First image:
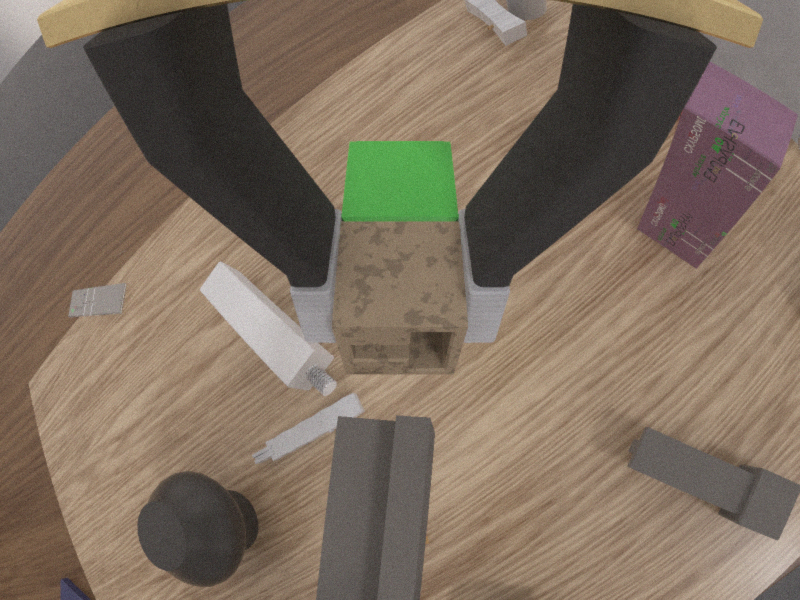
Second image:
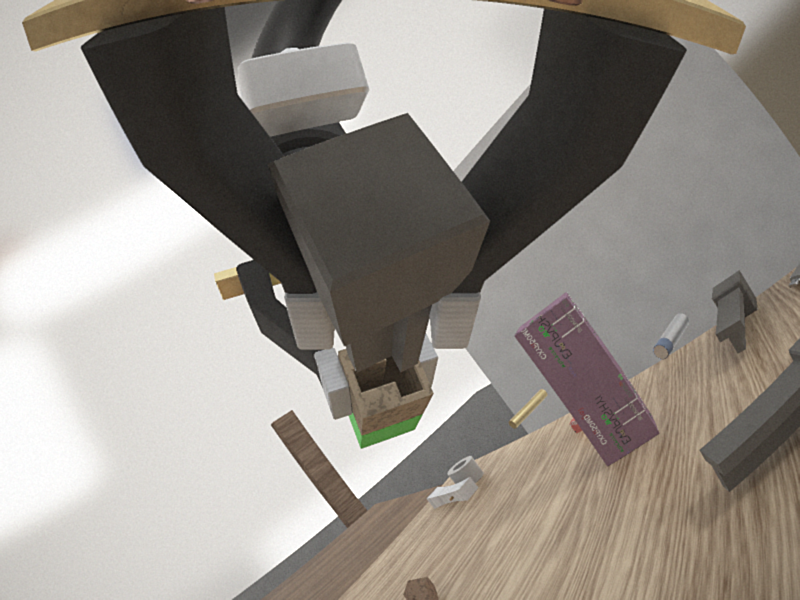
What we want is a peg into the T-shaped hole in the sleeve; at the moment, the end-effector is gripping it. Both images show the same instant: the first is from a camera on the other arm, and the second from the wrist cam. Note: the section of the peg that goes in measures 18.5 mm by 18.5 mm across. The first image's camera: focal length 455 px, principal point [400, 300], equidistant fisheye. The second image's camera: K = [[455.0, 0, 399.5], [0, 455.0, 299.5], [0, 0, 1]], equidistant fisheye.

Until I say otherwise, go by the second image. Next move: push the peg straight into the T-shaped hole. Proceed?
No. Tilt the peg's back end 3° to the right and 7° away from the viewer, pivoting on its tip. Twist it 7° clockwise, as seen from its back end. Shift the peg 3.3 mm to the right. Then guide it straight in.
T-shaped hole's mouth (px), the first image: [399, 353]
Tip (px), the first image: [386, 422]
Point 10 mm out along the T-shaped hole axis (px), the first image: [399, 398]
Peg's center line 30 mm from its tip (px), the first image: [370, 571]
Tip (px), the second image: [378, 351]
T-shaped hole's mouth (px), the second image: [385, 372]
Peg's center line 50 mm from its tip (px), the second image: [376, 282]
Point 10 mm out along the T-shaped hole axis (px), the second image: [387, 361]
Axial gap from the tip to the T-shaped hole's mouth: 15.8 mm
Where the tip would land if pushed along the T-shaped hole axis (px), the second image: [376, 369]
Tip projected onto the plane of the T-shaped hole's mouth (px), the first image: [387, 350]
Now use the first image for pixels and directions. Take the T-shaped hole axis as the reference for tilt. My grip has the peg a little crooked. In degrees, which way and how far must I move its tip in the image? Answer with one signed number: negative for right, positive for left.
5°
